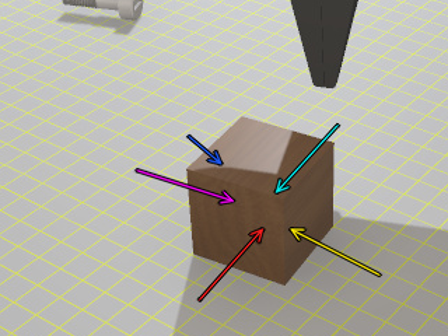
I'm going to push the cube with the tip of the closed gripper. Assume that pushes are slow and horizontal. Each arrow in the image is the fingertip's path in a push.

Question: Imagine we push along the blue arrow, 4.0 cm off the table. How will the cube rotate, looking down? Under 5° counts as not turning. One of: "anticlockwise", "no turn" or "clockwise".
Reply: anticlockwise
